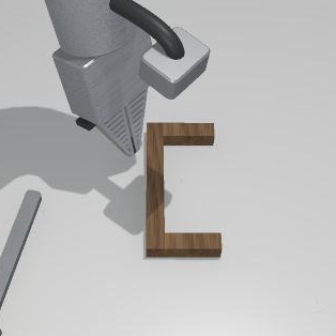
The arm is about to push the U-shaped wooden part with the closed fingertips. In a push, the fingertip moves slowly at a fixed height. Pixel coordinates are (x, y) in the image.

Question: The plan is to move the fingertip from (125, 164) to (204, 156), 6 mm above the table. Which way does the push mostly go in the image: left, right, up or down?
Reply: right

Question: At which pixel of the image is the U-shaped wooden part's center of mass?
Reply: (169, 186)

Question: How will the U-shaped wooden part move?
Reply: It slides, and turns clockwise by about 35° (seen from above).
